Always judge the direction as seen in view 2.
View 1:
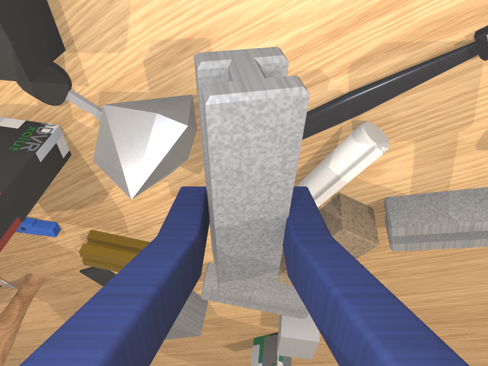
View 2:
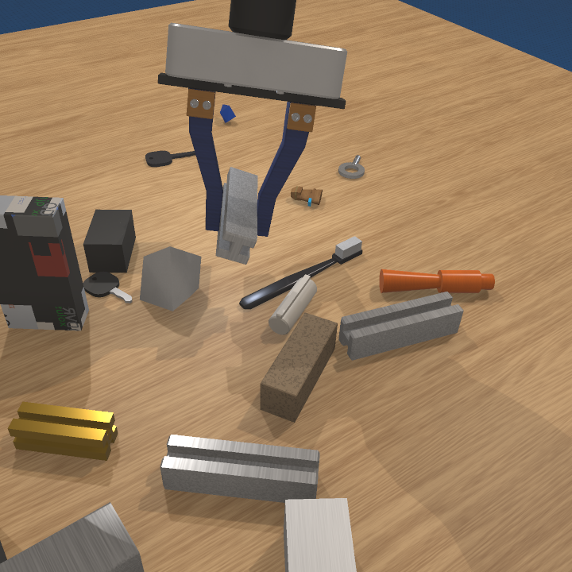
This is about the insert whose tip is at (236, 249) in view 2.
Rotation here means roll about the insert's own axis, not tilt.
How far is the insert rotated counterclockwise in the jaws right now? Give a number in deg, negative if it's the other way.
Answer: -12
